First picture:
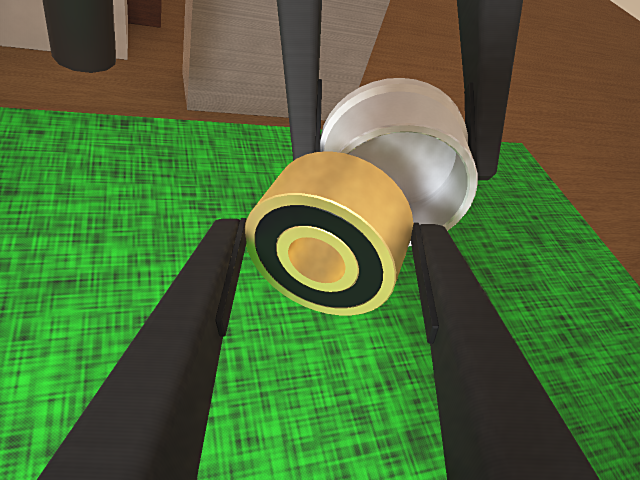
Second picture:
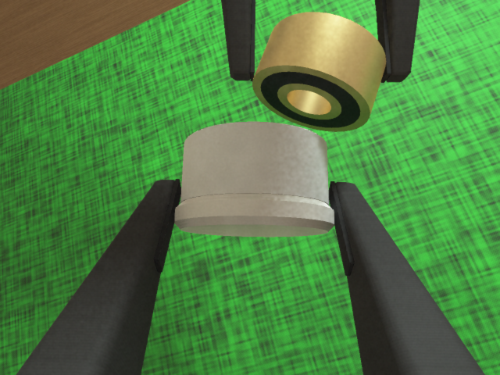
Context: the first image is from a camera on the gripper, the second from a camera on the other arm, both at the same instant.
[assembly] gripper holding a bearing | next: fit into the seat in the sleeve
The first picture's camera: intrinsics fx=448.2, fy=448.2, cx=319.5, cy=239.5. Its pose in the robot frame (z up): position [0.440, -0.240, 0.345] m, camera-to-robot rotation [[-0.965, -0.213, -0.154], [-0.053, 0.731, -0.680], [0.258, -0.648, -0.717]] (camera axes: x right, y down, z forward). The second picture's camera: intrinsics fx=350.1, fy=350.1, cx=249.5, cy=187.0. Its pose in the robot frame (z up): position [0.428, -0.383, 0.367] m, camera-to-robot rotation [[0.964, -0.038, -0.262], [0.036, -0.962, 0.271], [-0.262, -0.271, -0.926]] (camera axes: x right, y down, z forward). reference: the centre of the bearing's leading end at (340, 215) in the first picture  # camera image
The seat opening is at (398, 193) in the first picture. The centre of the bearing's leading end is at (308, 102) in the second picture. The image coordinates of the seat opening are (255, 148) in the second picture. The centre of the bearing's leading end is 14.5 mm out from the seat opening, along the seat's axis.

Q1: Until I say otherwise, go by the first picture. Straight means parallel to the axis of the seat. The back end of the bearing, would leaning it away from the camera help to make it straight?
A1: Yes

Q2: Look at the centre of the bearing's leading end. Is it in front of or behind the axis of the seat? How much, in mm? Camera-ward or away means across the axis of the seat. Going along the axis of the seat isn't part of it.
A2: 5 mm in front

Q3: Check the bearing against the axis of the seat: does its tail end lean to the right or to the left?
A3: left

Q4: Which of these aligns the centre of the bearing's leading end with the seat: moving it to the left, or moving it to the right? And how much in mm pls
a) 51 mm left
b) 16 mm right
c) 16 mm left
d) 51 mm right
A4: b

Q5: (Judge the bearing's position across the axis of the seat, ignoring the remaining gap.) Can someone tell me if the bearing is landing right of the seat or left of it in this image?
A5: It's landing left of it.

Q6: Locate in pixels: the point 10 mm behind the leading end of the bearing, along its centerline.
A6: (327, 239)

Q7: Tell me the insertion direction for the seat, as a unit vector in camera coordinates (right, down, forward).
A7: [0.03, -0.68, 0.73]

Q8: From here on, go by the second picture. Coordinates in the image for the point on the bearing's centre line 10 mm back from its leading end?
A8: (318, 76)

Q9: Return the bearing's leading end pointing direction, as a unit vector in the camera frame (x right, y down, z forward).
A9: [-0.34, 0.92, -0.19]

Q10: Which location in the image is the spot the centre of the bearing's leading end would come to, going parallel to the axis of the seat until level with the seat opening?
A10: (309, 146)

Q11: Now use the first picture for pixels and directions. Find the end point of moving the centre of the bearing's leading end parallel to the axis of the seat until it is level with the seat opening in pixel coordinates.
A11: (340, 183)

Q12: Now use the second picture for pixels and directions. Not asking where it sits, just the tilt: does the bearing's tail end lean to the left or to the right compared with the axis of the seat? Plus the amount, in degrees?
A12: 19 degrees right

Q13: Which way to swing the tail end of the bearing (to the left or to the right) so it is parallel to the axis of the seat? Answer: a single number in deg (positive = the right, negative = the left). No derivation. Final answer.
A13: -19
